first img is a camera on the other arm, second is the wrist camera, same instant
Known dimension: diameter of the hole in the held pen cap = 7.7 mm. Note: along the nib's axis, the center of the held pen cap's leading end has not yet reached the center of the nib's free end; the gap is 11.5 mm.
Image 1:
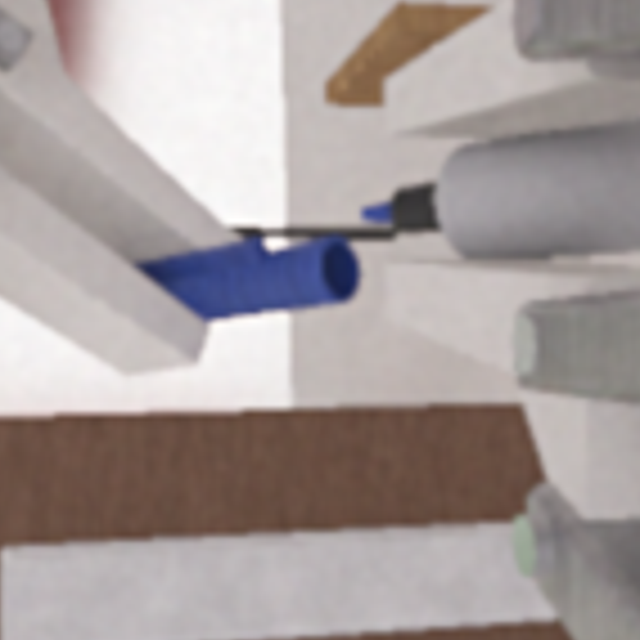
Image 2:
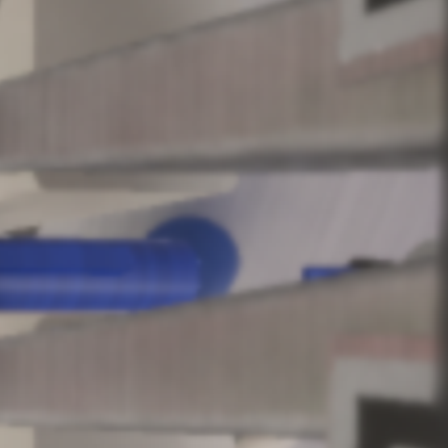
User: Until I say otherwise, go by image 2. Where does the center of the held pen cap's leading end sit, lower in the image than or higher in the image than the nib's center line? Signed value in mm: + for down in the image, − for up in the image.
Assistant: 2.9
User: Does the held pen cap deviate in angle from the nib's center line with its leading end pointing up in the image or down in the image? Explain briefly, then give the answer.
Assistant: Leading end at (179, 277)
20 mm back along its center line: (35, 275)
If it were straight, that would be at (35, 255)
The difference has a component of 19.0 px down in the image
At about 8.05 px/mm, that's 19.0 / 8.05 = 2.4 mm
Its tail end leans asin(2.4 / 20) = 7° that way, so its leading end points up in the image
Answer: Up
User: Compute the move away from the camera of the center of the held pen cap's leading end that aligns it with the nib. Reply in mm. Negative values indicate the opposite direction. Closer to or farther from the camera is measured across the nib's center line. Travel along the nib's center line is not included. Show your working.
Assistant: Image 2: leading end at (179, 277), nib at (306, 272)
Image 1: leading end at (340, 269), nib at (365, 214)
Let g be the gap along the axis, d the offset away from image 2's camera, and s the offset downward in image 2
s ≈ 2.9 mm
In image 2 it looks 14.5 mm out along the axis: 0.82 g + 0.58 d - 0.01 s = 14.5
In image 1 it looks 4.1 mm out along the axis: 0.72 g - 0.59 d + 0.36 s = 4.1
Solving: g = 11.5 mm, d = 8.8 mm
Answer: -8.8
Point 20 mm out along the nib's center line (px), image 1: (261, 225)
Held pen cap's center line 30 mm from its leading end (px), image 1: (192, 295)
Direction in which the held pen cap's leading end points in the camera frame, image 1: [0.73, -0.15, -0.67]
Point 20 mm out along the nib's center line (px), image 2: (158, 250)
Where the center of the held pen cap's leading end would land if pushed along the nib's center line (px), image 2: (258, 289)
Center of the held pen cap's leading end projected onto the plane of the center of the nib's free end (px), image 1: (403, 265)
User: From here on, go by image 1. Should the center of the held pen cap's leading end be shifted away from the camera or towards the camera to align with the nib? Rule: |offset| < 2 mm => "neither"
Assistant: Towards
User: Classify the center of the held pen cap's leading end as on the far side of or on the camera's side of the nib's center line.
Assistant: Far side
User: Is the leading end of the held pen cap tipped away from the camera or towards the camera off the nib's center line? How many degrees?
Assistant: Away, 5 degrees
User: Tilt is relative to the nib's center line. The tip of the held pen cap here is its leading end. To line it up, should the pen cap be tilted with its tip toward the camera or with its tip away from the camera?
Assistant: Tilt it 5° with its tip toward the camera.
